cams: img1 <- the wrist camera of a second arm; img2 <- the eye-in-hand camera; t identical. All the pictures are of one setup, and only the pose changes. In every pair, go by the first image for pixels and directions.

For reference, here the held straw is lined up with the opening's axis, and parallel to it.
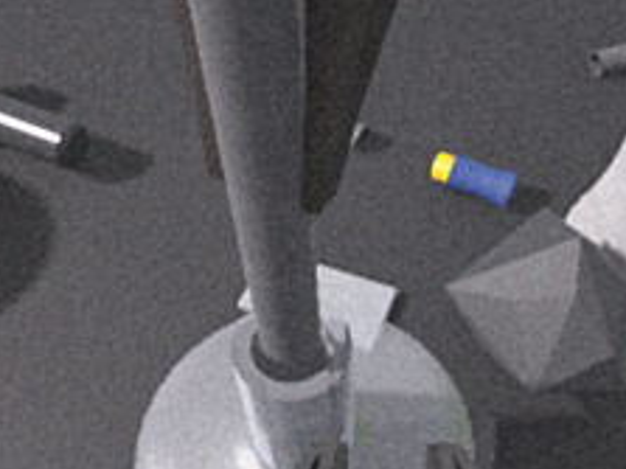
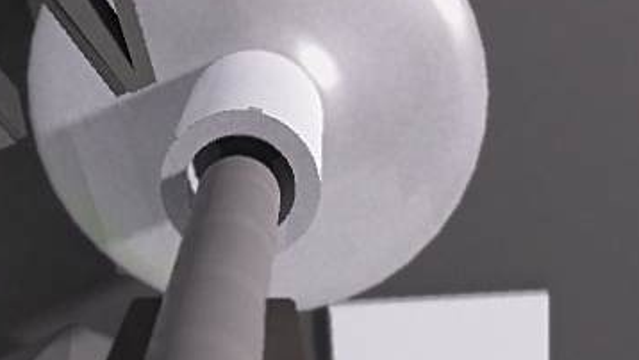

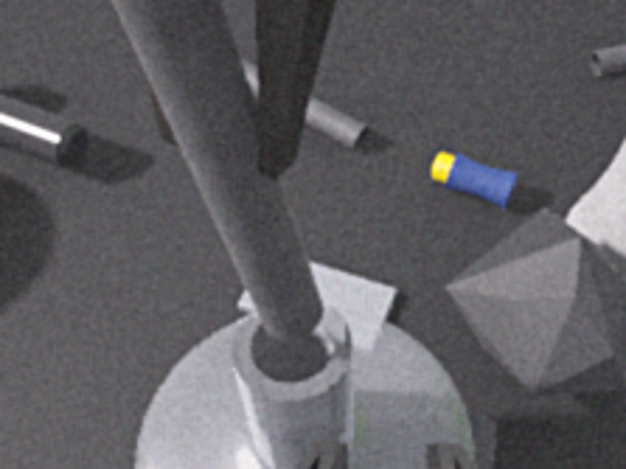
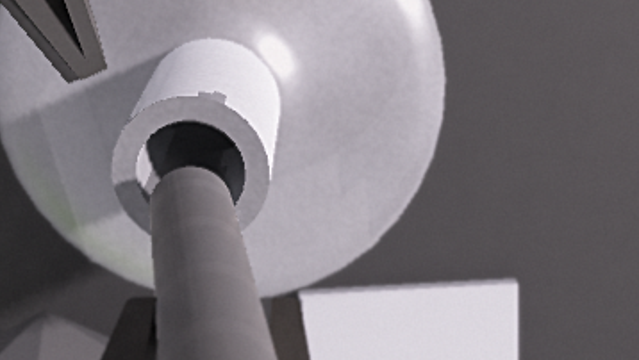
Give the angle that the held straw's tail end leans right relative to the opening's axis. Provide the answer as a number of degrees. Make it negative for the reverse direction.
-8.2
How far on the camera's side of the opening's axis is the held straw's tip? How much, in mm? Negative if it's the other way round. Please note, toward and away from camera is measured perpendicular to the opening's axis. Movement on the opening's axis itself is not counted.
-2.0
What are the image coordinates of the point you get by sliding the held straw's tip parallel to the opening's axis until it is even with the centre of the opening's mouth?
[295, 333]
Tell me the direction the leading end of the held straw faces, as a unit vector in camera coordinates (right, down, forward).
[0.13, 0.58, 0.81]

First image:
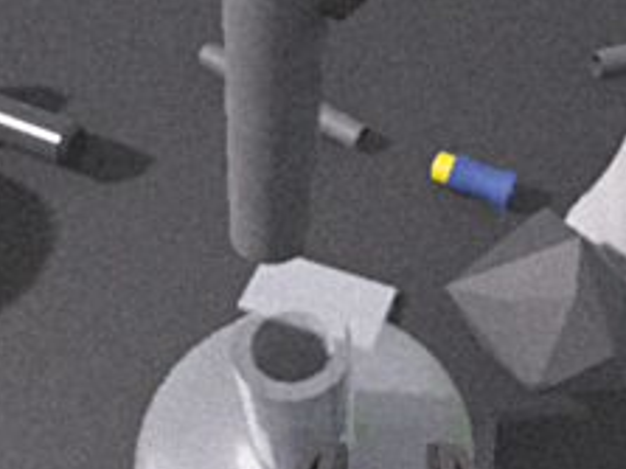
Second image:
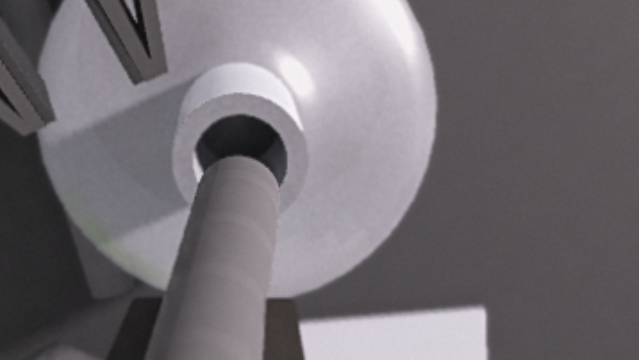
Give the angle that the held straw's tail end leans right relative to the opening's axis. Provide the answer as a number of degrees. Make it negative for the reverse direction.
6.5
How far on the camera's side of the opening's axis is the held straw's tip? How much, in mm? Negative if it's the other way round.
1.9
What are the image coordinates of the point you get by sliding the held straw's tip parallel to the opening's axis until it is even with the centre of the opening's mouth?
[289, 357]
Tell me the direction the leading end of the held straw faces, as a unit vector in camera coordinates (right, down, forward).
[-0.13, 0.60, 0.79]

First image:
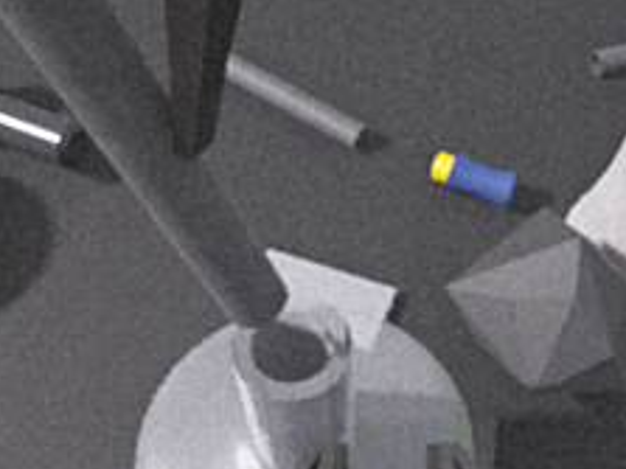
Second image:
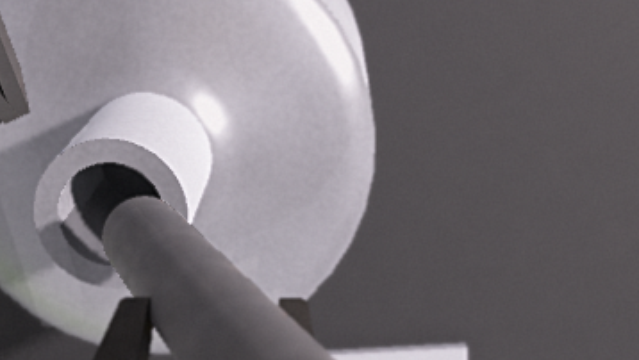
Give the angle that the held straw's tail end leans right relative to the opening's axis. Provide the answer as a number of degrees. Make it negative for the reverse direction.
-16.0
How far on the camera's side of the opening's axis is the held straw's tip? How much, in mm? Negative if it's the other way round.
-3.1
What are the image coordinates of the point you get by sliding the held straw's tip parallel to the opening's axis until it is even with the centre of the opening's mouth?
[264, 331]
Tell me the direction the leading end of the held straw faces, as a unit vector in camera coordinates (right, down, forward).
[0.27, 0.59, 0.76]
